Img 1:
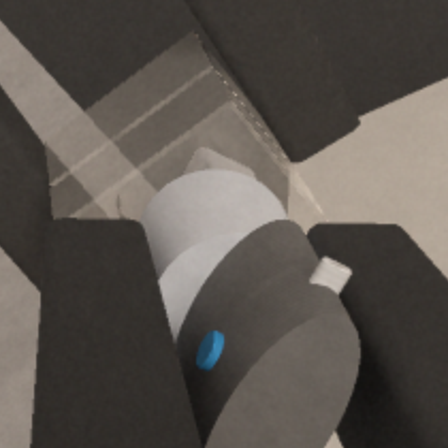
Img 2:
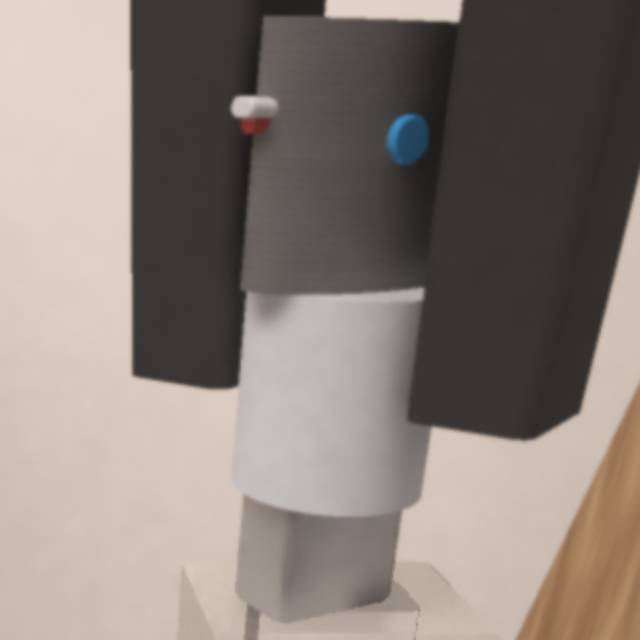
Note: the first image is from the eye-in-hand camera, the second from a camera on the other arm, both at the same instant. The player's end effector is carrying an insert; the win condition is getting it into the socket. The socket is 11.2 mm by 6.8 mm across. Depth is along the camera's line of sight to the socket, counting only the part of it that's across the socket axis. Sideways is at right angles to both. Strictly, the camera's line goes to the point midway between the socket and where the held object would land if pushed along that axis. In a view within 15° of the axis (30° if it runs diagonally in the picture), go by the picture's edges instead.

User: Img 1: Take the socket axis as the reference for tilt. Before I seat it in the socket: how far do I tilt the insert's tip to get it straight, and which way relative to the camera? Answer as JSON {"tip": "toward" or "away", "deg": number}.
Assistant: {"tip": "toward", "deg": 3}
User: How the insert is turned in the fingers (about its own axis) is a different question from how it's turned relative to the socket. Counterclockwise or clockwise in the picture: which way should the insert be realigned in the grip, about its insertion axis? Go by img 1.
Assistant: counterclockwise
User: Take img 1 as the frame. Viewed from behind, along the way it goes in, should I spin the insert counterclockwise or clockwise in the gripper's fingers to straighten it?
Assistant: counterclockwise
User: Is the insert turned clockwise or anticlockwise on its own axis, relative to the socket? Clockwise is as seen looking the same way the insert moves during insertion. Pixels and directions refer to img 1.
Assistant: Anticlockwise
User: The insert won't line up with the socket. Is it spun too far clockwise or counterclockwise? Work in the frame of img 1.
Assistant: It's spun 25° too far counterclockwise.
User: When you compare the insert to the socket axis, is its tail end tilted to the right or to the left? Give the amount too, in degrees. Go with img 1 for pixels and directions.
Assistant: Left, 1 degree
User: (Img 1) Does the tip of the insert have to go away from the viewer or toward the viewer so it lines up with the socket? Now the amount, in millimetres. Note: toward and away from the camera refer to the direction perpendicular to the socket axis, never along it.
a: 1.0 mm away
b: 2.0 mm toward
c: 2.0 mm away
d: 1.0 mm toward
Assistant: c
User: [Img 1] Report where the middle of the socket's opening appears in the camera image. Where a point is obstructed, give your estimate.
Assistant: (191, 227)
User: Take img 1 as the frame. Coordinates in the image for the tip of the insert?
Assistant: (199, 204)
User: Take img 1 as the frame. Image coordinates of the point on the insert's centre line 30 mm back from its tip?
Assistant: (257, 368)
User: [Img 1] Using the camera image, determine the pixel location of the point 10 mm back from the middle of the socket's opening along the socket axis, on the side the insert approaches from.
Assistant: (209, 277)
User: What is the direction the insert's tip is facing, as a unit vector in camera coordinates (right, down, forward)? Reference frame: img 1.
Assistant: [0.06, -0.29, 0.95]
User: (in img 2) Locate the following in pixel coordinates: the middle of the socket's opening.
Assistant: (332, 594)
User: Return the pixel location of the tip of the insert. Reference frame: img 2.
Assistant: (311, 597)
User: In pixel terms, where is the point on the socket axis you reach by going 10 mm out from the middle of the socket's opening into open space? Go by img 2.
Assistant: (347, 458)
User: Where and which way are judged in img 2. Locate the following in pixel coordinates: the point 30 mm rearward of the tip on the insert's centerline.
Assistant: (364, 147)
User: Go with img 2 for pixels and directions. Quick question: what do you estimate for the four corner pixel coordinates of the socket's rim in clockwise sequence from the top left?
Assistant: (245, 577), (394, 577), (424, 612), (264, 611)
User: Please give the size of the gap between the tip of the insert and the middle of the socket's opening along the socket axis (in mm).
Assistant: 0.3 mm
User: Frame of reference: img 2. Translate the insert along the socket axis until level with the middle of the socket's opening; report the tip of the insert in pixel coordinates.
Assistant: (311, 601)
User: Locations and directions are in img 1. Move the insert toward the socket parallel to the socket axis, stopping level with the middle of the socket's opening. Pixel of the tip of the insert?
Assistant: (199, 203)
